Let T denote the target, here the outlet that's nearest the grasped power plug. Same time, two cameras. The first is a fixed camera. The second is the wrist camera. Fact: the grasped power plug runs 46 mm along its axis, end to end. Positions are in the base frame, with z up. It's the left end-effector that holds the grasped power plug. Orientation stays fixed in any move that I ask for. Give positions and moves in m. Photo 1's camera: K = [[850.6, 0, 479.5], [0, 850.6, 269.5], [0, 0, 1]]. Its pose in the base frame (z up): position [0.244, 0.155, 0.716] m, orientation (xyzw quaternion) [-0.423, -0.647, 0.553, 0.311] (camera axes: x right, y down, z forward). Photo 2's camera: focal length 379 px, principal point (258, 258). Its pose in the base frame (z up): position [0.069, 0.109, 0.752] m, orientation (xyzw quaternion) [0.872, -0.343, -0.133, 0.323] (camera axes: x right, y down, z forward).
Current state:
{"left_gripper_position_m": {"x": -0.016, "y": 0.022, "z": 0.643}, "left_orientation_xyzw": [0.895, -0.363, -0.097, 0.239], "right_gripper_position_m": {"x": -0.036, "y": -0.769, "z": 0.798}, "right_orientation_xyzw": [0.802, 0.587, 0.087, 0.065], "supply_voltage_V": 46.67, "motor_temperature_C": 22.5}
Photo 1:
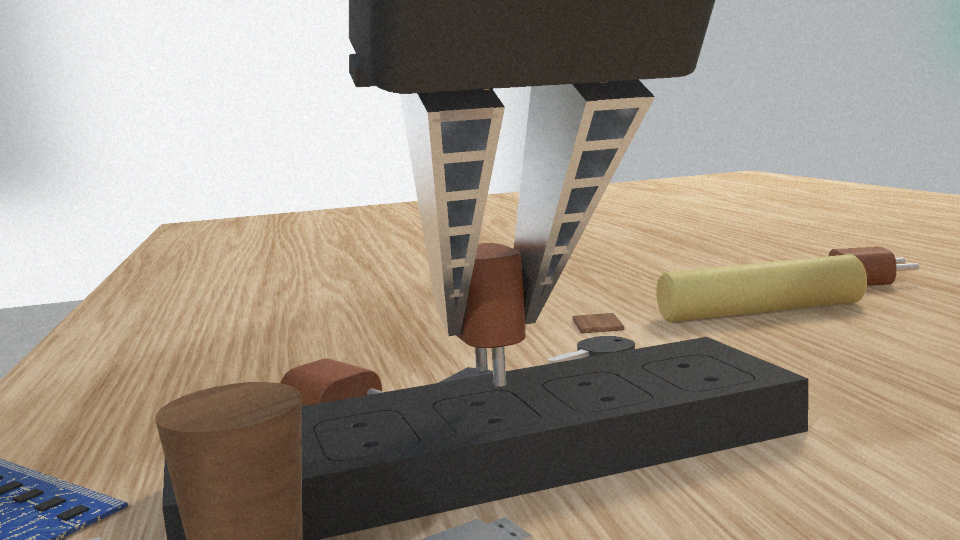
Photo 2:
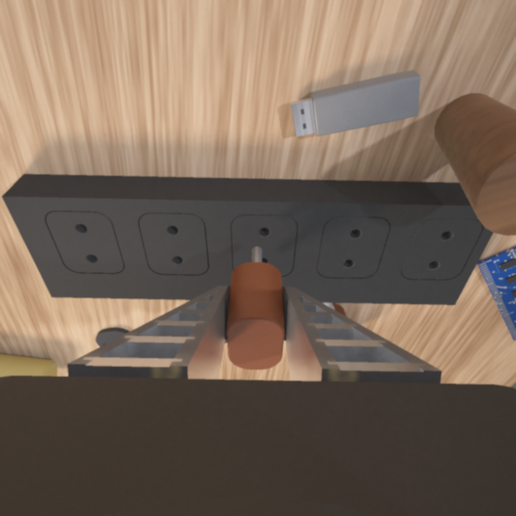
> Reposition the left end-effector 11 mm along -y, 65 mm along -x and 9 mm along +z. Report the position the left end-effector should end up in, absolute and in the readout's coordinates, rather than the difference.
{"x": -0.081, "y": 0.011, "z": 0.652}
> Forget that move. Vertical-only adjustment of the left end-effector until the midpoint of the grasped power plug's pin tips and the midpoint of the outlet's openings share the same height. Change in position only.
{"x": 0.000, "y": 0.000, "z": -0.012}
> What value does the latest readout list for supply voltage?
46.67 V
